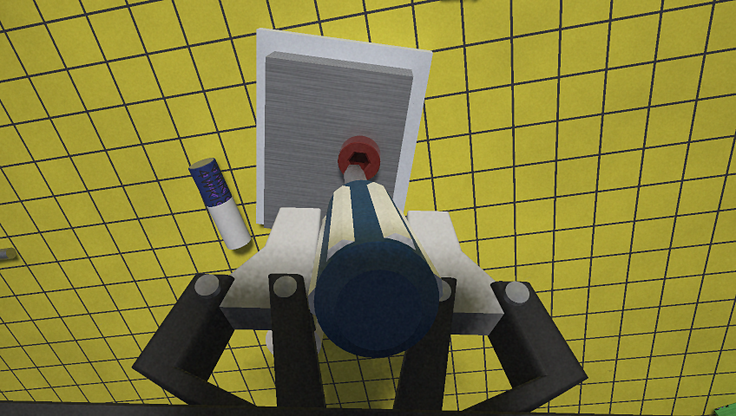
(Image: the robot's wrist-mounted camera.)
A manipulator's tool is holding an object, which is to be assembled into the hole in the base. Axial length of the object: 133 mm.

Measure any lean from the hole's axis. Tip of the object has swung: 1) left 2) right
1
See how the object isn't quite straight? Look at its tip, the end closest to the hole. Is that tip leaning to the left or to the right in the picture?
Left
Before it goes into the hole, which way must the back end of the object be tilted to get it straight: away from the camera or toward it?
The back end must be tilted 16° away from the camera.
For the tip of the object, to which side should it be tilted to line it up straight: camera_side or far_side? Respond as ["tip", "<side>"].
["tip", "camera_side"]
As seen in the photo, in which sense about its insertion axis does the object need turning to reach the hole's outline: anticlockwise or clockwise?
clockwise
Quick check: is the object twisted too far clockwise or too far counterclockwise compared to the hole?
counterclockwise
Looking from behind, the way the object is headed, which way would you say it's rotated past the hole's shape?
Counterclockwise.
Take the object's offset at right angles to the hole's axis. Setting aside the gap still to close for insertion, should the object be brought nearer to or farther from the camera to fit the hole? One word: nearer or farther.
nearer
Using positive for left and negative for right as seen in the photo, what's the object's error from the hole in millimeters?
+1.4 mm
